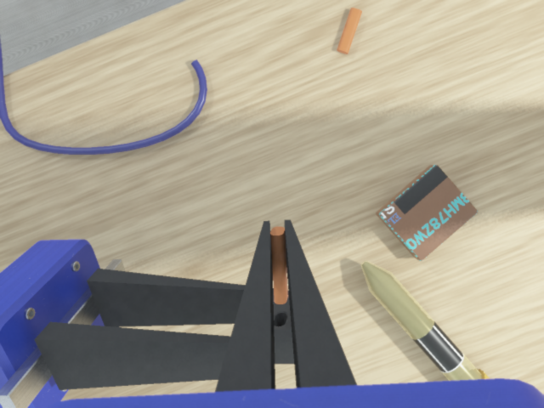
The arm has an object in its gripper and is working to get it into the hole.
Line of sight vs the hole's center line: 50°

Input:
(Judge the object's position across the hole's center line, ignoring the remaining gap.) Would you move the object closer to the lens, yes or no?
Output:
No

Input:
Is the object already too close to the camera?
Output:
Yes
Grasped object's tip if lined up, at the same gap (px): (274, 293)

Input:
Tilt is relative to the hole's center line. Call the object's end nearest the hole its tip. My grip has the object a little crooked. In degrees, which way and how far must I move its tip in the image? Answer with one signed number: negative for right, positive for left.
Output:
-9°

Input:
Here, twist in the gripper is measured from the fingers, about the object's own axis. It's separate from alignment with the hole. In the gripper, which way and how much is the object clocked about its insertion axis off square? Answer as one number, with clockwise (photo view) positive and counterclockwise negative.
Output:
11°

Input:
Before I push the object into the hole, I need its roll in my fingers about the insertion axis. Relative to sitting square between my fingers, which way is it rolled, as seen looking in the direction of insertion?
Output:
Clockwise
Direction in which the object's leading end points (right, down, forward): [0.05, 0.93, 0.36]

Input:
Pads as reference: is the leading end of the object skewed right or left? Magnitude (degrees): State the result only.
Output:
0°
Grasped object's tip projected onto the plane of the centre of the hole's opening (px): (287, 324)
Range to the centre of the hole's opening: 18.3 cm
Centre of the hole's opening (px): (280, 318)

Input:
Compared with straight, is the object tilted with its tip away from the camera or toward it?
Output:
It's tilted with its tip toward the camera.

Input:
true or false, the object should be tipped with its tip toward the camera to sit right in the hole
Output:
false
